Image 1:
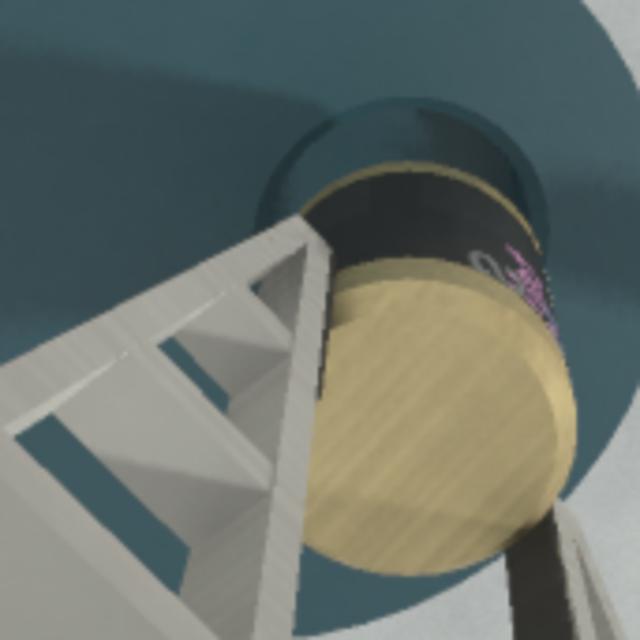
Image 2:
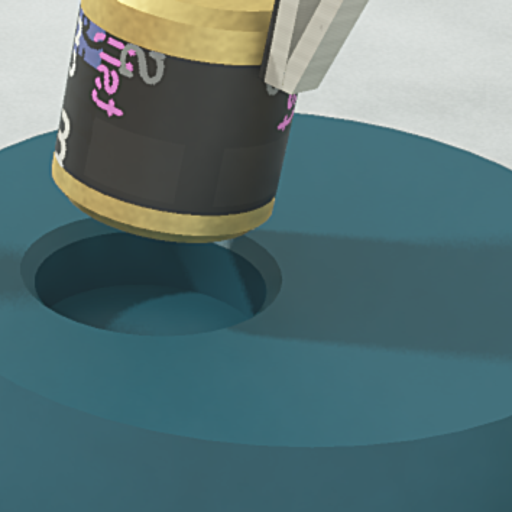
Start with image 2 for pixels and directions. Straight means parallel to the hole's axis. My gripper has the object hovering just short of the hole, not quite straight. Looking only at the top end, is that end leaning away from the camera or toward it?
Away from the camera.
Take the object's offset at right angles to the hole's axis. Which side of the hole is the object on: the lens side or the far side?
the far side
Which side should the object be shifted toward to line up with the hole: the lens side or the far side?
the lens side
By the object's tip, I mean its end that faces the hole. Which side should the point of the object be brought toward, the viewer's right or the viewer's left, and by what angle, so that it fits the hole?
The viewer's right, 7°
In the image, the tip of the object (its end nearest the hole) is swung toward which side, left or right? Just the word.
left
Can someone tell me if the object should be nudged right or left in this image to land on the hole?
It should be nudged left.
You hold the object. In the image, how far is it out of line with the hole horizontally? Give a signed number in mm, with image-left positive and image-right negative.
-0.7 mm
